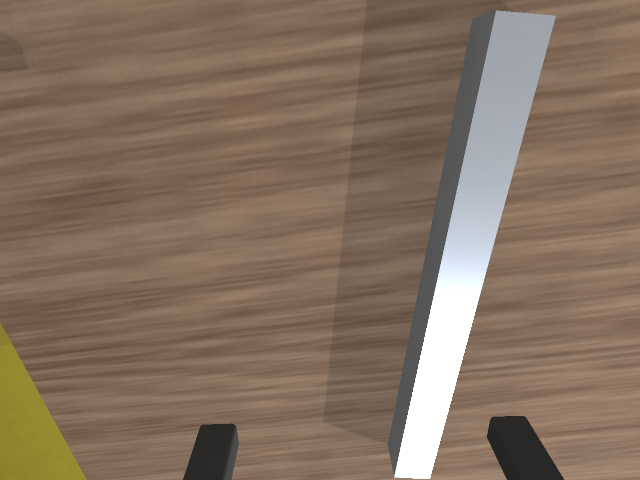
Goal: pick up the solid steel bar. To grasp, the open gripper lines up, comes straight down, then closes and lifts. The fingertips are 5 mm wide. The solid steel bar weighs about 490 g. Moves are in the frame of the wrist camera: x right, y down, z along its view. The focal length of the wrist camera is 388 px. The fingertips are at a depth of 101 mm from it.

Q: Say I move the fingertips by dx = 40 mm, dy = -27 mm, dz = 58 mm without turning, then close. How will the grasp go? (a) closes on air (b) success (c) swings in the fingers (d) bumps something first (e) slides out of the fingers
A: b

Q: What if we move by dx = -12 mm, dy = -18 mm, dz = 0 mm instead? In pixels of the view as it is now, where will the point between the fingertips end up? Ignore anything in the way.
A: (315, 361)
